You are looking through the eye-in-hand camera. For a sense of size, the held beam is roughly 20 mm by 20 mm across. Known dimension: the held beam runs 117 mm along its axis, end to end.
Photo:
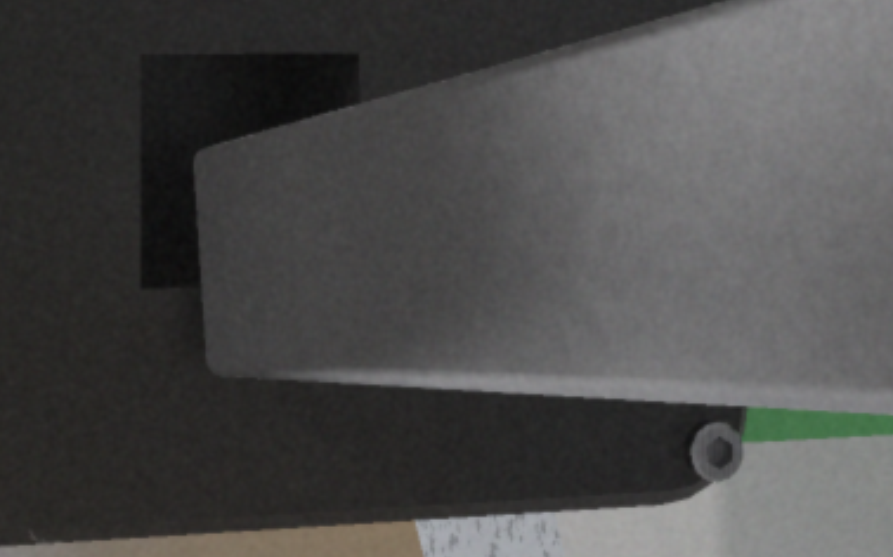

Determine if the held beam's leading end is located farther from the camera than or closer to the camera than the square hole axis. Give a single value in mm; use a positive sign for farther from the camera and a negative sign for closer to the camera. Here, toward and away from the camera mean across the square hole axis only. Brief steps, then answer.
Tip at [305, 256], square hole at [252, 169]
Gap along the axis ≈ 2.5 mm
Pushed straight in, it lands at [295, 253]
Its miss has a component of 62.5 px farther from the camera
Scale that way ≈ 10.42 px/mm
Offset = 62.5 / 10.42 = 6.0 mm
Answer: +6.0

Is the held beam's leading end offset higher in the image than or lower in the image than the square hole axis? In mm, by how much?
lower, 6.3 mm

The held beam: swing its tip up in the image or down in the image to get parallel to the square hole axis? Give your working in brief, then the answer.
Tip at [305, 256]
50 mm back along its center line: [609, 224]
If it were straight, that would be at [587, 349]
The difference has a component of 125.9 px up in the image
At about 15.75 px/mm, that's 125.9 / 15.75 = 8.0 mm
Its tail end leans asin(8.0 / 50) = 9° that way, so its tip points down in the image
Answer: up
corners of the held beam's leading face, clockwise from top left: [192, 147], [397, 142], [416, 364], [207, 377]
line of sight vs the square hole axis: 20°
